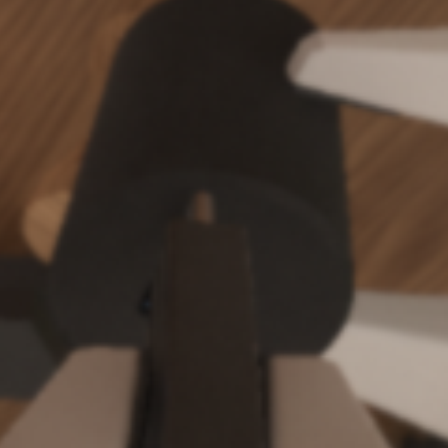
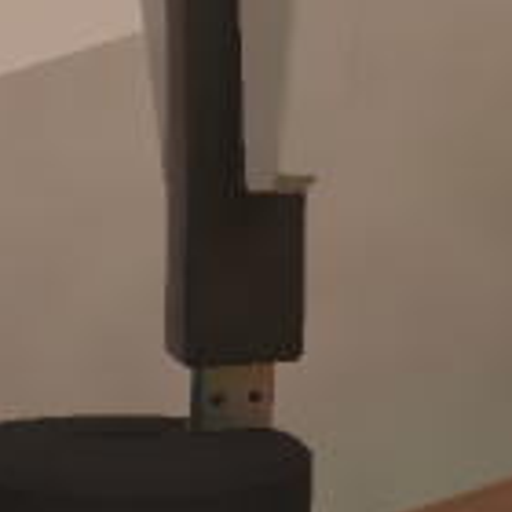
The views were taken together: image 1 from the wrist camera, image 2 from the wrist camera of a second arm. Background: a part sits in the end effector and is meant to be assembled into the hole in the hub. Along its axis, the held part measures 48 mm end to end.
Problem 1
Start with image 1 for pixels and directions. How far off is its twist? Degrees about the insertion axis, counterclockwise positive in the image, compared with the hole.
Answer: +14

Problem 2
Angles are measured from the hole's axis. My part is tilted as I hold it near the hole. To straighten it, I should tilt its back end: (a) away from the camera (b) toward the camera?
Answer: b

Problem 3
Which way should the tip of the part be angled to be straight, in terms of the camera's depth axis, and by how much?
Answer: Away from the camera, 2°

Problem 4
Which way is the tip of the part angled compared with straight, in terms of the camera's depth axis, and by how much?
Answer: Toward the camera, 2°

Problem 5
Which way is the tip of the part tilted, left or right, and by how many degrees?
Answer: Left, 5 degrees

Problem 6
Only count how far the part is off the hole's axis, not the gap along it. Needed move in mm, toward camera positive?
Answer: -10.6 mm

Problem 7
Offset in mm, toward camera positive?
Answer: 10.6 mm

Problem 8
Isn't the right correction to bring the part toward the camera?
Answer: No

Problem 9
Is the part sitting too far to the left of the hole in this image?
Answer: No

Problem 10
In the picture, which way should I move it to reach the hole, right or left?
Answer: left

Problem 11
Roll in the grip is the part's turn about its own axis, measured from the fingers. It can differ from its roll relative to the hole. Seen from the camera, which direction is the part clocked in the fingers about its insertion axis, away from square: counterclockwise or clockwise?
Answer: clockwise
